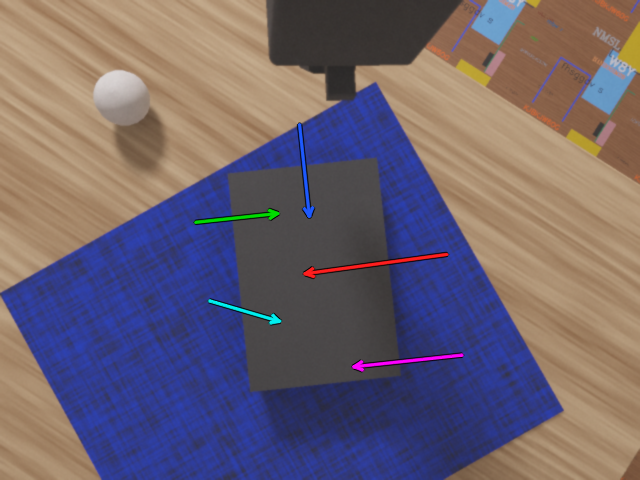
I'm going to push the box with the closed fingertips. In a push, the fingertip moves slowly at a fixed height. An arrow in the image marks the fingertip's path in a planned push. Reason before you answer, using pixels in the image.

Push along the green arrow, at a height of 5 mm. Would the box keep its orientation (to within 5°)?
Center of mass: (314, 272)
Path: (195, 222) to (277, 213)
Looking along the push, its line passes 42 mm left of the center of mass.
Pushing on the left turns it clockwise.
Answer: No.
